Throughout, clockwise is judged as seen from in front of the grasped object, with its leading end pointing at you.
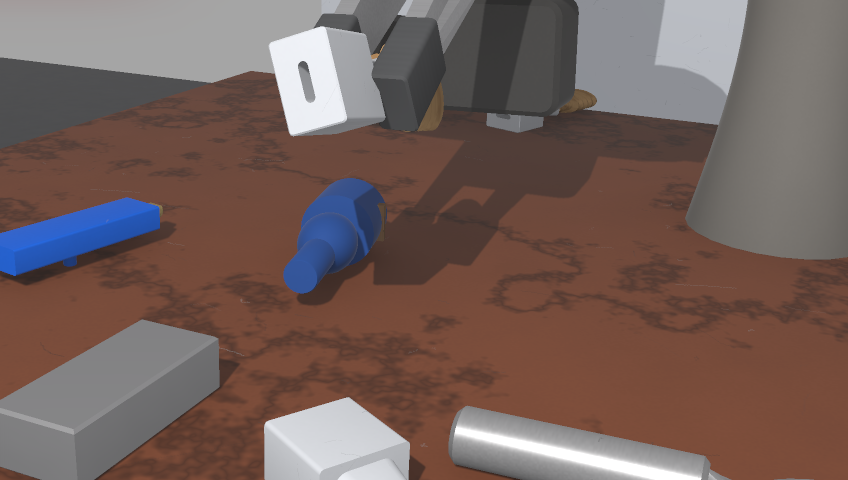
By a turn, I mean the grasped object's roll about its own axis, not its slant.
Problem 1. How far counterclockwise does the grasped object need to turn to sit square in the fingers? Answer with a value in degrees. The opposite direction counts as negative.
-18
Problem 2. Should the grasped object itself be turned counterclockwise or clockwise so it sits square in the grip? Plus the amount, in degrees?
clockwise, 18°
